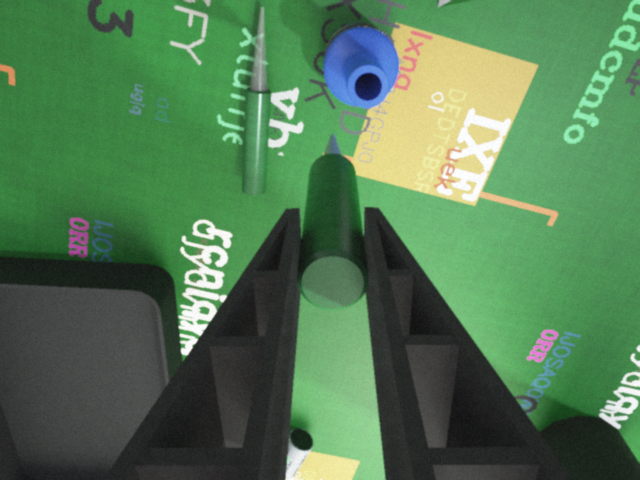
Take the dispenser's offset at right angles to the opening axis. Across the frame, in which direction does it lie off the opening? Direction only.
left

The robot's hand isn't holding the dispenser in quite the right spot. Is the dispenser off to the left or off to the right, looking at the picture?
It's off to the left.

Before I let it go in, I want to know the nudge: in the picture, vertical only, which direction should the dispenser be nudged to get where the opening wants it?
Up
